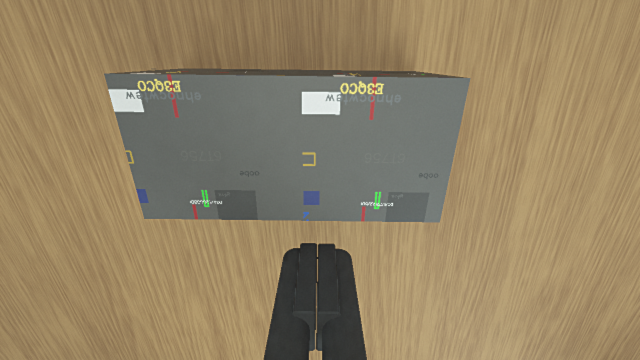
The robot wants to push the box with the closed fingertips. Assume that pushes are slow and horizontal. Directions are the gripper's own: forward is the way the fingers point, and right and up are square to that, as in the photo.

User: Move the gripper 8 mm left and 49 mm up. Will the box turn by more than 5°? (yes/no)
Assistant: no

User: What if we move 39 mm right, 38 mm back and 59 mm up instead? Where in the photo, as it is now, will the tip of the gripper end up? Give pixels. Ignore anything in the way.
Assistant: (491, 165)
